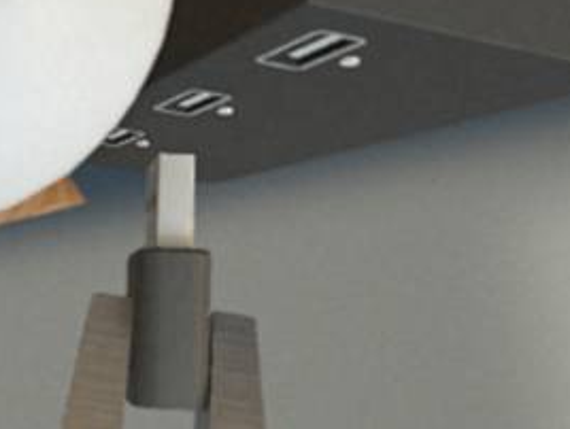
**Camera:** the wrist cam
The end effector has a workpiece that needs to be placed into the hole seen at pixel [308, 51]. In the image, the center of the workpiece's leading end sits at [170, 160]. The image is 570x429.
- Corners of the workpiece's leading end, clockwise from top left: [158, 152], [195, 153], [180, 168], [147, 166]
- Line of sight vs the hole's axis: 73 degrees
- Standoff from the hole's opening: 10.8 mm
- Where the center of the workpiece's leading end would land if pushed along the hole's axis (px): [178, 79]

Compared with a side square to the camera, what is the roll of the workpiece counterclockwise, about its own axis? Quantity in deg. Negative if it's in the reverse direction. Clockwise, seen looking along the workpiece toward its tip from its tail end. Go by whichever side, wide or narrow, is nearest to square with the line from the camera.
-8

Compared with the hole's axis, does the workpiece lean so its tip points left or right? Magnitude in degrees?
4 degrees left

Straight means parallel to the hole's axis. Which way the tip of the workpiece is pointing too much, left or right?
It points too much to the left.

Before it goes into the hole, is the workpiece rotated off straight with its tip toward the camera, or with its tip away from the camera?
It's rotated with its tip toward the camera.

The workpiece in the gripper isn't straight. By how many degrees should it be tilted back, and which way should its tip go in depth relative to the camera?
2°, tip away from the camera

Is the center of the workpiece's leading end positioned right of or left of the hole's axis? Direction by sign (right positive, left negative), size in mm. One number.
-14.9

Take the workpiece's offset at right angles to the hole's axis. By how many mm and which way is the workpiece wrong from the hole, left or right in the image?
14.9 mm left

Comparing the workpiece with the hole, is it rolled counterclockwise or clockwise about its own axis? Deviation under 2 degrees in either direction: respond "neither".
Counterclockwise

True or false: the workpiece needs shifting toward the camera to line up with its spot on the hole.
True

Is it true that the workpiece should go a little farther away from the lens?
No
